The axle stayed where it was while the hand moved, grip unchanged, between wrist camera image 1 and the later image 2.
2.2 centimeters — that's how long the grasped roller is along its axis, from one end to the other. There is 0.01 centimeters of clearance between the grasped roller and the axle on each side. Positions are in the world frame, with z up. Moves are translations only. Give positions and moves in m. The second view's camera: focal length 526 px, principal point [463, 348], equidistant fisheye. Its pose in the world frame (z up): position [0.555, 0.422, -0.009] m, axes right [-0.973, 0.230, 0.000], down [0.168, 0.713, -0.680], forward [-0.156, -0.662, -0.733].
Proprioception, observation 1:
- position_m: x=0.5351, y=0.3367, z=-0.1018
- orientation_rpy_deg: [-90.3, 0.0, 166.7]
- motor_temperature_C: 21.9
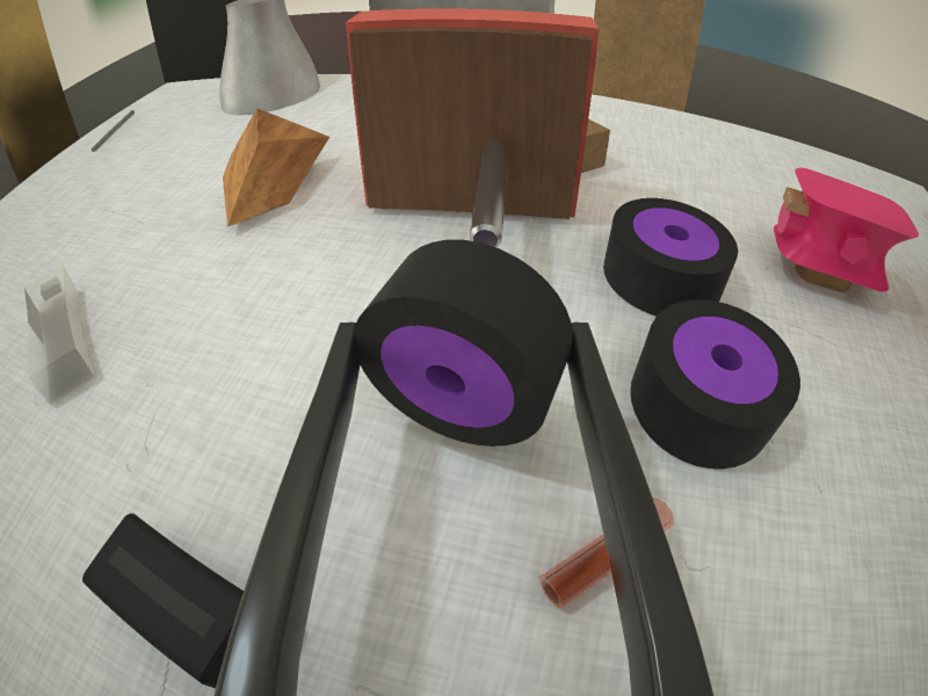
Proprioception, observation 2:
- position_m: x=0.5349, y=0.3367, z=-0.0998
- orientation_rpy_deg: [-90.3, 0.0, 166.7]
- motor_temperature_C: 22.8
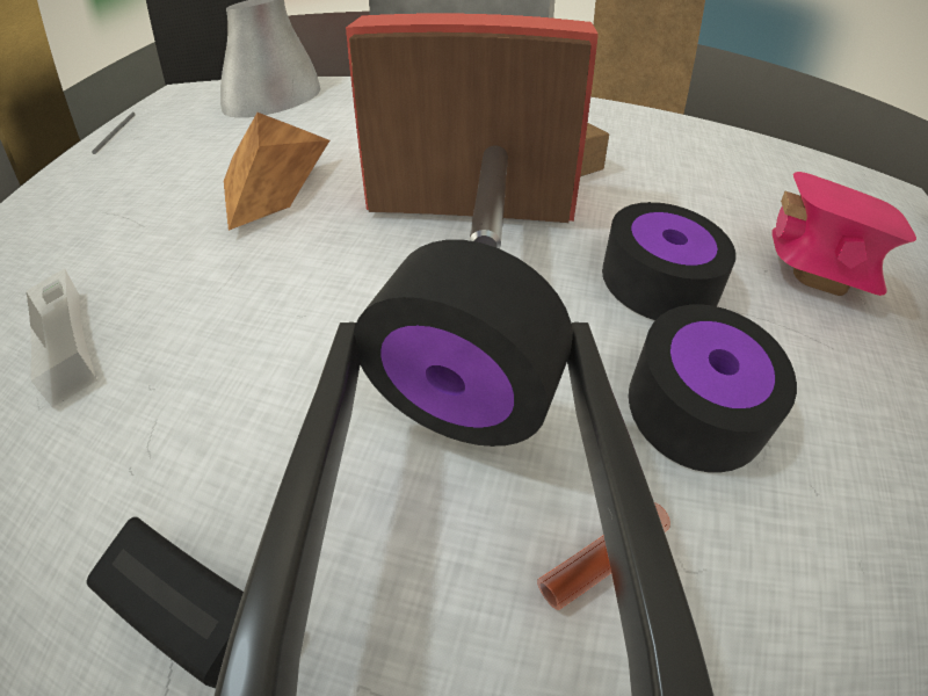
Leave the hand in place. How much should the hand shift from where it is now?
x=0.0000, y=0.0000, z=0.0000
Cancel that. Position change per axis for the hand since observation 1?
x=-0.0002, y=0.0000, z=0.0020
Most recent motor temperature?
22.8 C
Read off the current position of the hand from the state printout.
x=0.5349, y=0.3367, z=-0.0998
